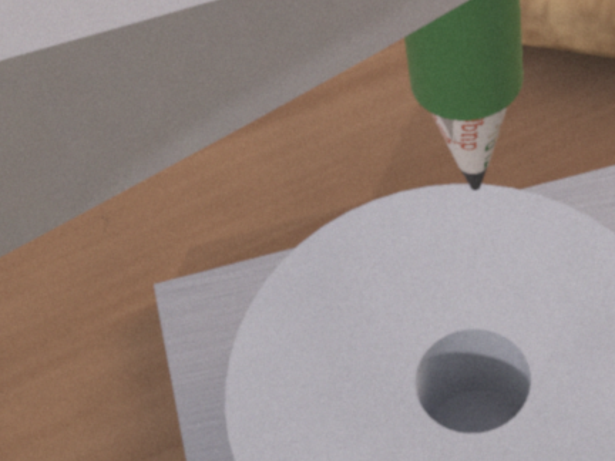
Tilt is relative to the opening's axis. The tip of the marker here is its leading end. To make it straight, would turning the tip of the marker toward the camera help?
No
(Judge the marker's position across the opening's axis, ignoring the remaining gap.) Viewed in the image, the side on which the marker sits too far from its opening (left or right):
Right
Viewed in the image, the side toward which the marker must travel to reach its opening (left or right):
Left
